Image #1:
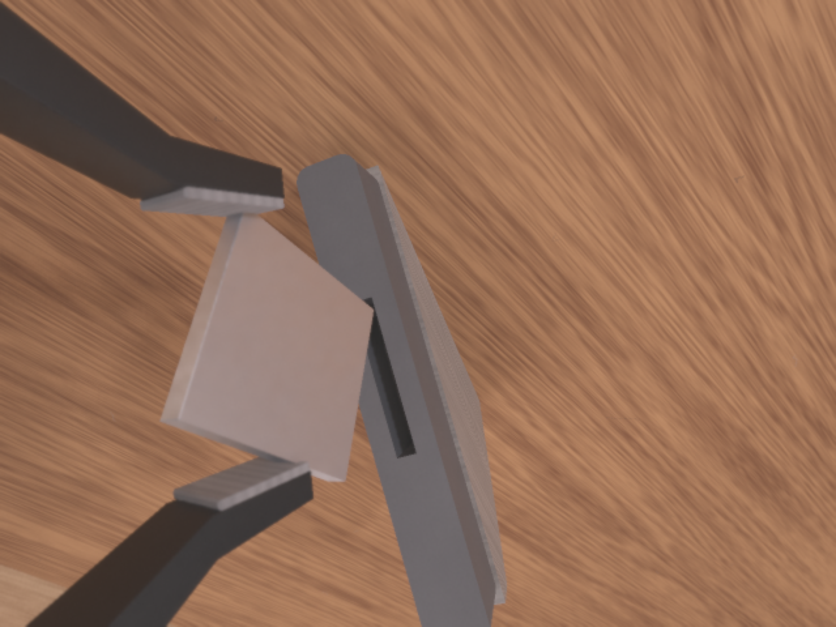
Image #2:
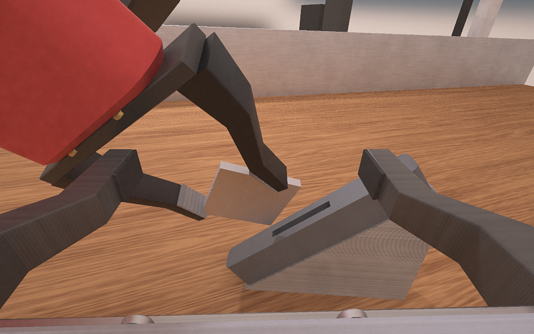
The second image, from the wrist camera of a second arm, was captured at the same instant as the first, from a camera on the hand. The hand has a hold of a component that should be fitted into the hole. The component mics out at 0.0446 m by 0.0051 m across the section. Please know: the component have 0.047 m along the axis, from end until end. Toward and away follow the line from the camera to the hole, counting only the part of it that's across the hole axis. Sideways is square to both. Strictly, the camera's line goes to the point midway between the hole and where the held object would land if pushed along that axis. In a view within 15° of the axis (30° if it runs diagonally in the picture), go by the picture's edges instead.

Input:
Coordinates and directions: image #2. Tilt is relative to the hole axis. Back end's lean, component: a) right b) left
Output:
b
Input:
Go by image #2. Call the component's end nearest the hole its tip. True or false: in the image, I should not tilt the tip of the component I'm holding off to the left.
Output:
False
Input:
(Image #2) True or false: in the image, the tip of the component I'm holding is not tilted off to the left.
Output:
True
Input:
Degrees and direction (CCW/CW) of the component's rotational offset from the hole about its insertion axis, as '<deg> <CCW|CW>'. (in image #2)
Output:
13 CW
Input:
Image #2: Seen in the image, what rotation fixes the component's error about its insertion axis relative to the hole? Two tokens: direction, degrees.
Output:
anticlockwise 13
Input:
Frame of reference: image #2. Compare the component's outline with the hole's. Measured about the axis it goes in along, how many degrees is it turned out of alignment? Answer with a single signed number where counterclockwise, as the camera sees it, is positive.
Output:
-13 degrees
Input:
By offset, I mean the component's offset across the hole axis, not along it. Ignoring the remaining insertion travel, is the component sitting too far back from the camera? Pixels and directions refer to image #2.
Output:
No.
